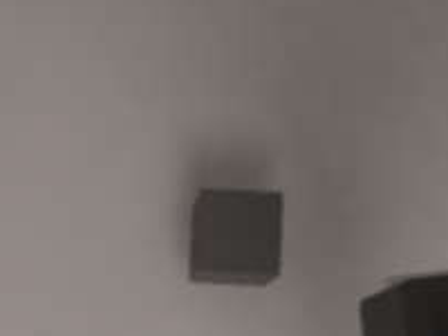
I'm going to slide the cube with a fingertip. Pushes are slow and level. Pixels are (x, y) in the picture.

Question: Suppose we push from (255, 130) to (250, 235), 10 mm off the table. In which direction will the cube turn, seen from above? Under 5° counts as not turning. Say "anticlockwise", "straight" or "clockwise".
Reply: clockwise
